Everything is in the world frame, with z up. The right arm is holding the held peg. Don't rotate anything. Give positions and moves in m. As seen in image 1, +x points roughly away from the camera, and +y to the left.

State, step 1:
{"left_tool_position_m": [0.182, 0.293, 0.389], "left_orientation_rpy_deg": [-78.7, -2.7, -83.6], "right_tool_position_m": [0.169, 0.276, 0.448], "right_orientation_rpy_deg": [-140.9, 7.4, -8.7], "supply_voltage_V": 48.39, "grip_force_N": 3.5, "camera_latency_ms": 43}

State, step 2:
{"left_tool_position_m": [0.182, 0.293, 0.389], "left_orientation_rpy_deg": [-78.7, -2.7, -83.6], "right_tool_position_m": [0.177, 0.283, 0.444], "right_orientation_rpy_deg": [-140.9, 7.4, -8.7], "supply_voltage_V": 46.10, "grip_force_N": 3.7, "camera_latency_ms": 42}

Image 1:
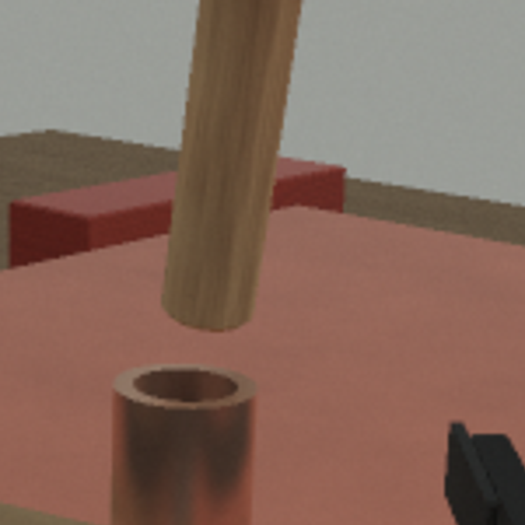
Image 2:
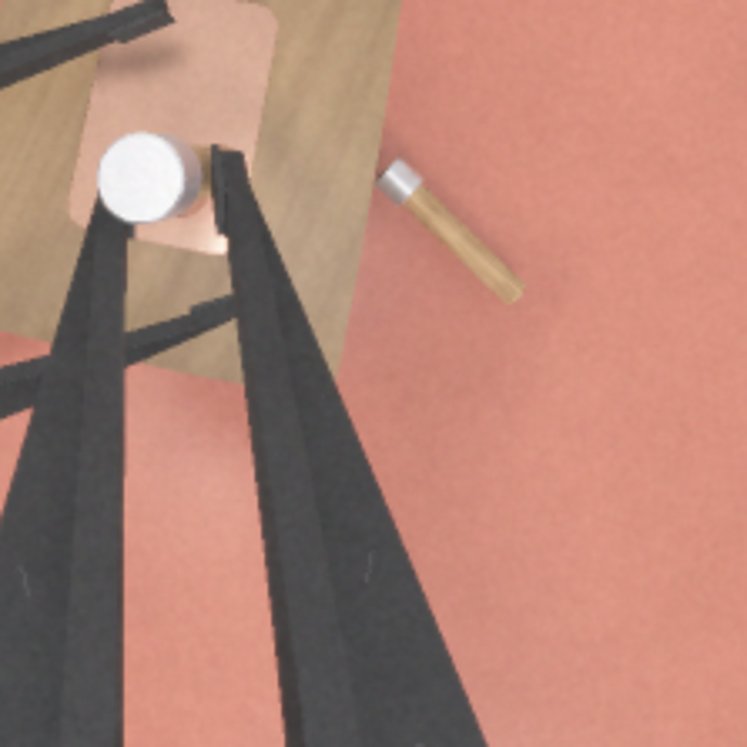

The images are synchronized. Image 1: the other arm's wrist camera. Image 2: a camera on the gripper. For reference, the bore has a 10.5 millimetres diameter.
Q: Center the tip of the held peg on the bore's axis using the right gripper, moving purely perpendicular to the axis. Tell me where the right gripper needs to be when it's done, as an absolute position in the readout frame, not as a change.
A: [0.163, 0.285, 0.444]

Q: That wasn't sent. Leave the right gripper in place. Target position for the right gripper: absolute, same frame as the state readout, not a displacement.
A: [0.177, 0.283, 0.444]

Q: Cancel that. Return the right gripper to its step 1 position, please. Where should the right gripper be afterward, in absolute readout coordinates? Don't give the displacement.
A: [0.169, 0.276, 0.448]
